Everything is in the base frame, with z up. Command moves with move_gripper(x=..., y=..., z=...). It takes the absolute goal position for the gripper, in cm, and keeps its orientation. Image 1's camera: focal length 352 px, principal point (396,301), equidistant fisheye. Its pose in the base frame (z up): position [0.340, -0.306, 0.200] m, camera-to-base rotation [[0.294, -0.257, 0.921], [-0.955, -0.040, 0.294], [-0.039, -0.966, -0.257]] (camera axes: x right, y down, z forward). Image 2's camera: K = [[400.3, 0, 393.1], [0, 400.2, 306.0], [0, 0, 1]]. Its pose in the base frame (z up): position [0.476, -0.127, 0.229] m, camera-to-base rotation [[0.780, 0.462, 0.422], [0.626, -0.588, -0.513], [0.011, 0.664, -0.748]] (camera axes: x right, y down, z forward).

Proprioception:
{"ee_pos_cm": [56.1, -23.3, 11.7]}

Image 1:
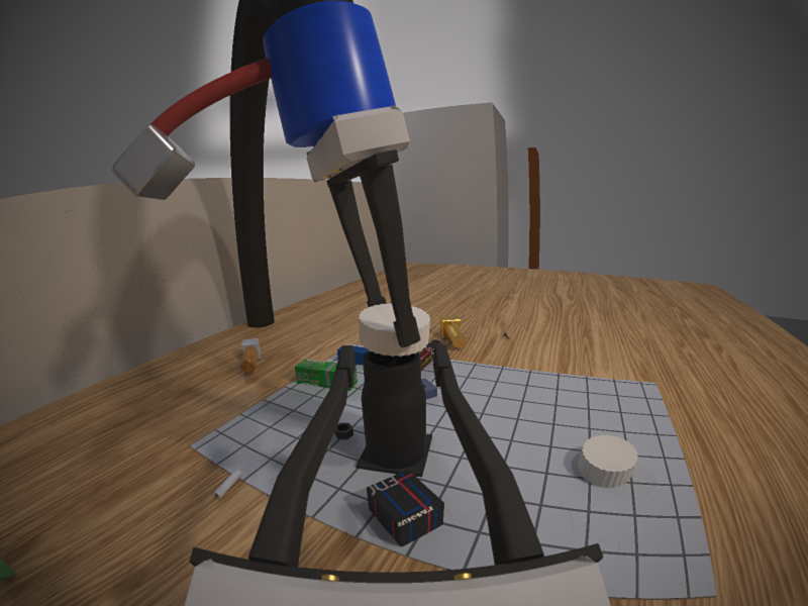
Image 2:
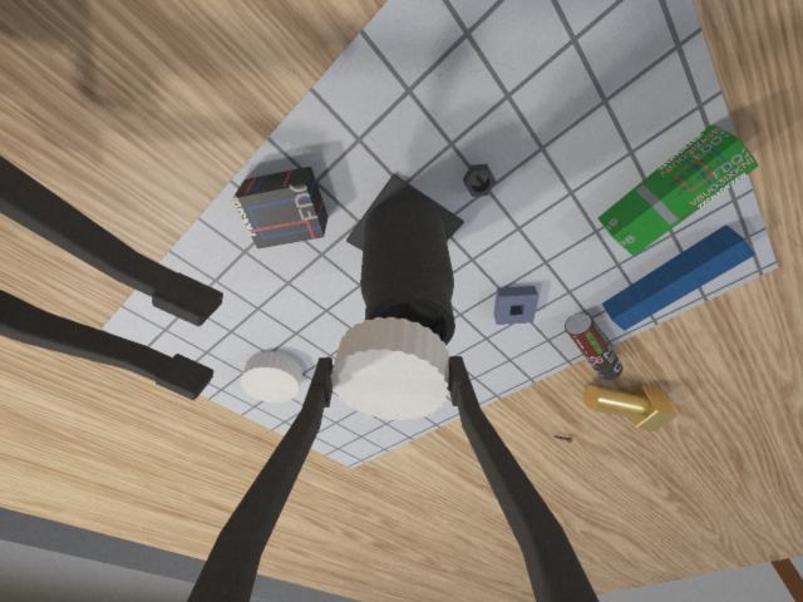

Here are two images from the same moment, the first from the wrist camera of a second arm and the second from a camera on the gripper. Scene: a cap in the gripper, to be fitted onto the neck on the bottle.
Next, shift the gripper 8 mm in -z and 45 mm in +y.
move_gripper(x=56.1, y=-18.8, z=10.9)
